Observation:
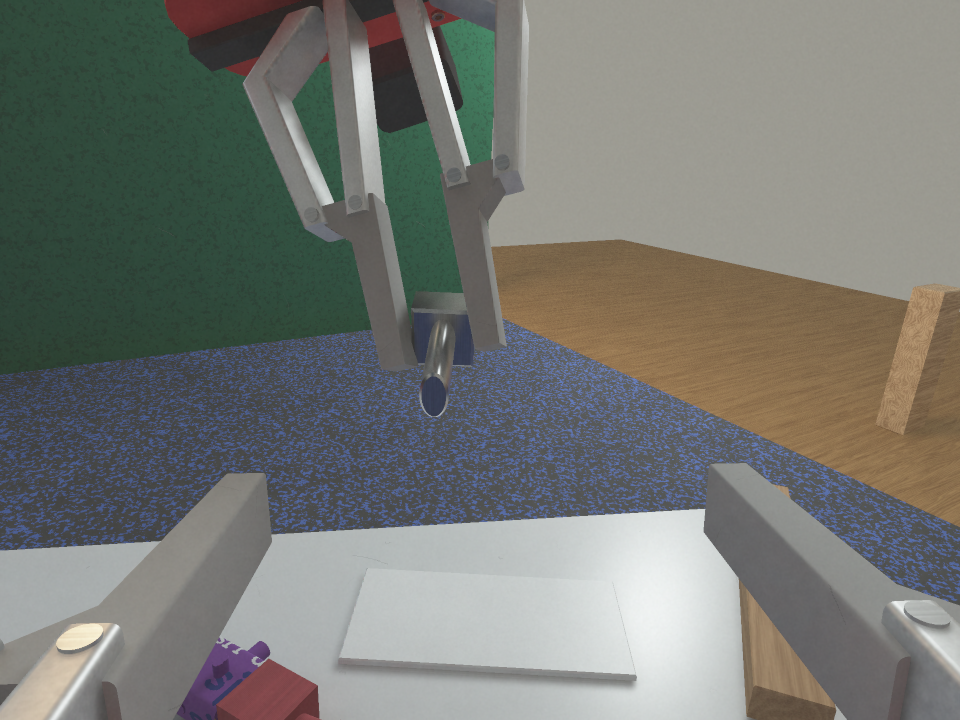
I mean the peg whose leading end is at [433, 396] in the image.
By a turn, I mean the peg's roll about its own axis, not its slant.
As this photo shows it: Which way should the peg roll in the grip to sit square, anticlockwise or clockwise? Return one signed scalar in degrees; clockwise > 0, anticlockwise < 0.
-17.7
